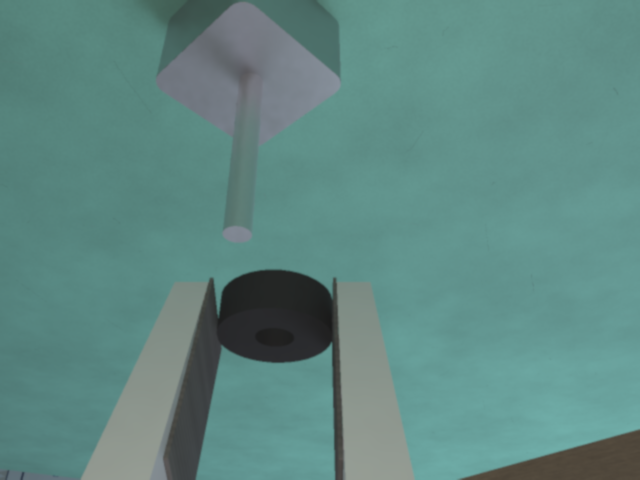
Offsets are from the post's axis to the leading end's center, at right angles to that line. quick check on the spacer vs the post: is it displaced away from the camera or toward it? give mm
toward the camera, 12.6 mm

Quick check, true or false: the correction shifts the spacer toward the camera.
False

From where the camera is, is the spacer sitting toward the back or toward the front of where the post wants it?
front

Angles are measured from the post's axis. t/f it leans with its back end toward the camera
true

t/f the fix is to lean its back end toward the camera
false

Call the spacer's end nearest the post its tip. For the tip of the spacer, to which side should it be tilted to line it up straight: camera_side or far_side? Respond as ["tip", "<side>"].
["tip", "camera_side"]

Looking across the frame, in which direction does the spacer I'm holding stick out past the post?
To the right.
